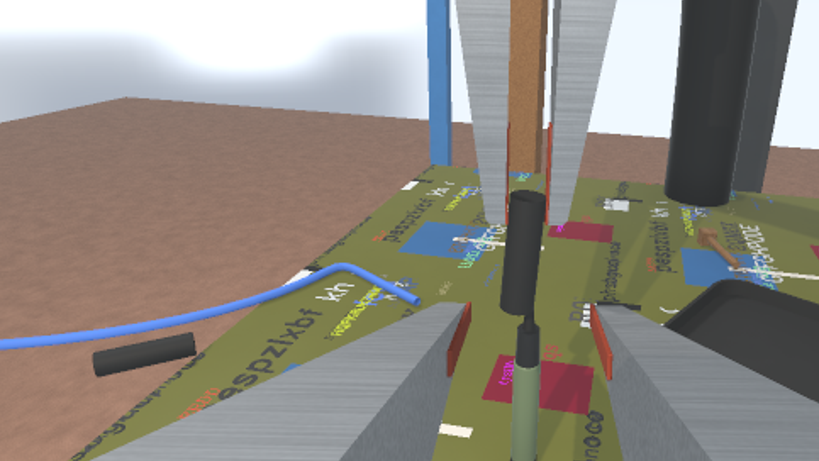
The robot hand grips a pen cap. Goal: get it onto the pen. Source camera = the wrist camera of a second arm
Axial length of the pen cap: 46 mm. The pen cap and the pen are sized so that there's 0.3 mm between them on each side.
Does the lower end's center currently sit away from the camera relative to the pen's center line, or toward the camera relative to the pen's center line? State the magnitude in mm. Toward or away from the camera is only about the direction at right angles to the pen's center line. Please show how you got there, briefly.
Lower end at (516, 307), pen at (529, 305)
Gap along the axis ≈ 0.6 mm
Pushed straight on, it lands at (516, 308)
Its miss has a component of 3.3 px toward the camera
Scale that way ≈ 1.27 px/mm
Offset = 3.3 / 1.27 = 2.6 mm
Answer: 2.6 mm toward
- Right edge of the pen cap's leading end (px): (533, 308)
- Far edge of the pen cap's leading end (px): (517, 298)
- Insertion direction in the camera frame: [-0.03, 0.93, 0.37]
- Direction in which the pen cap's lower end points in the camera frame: [-0.10, 0.92, 0.37]
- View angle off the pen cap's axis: 61 degrees
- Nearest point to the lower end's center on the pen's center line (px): (529, 304)
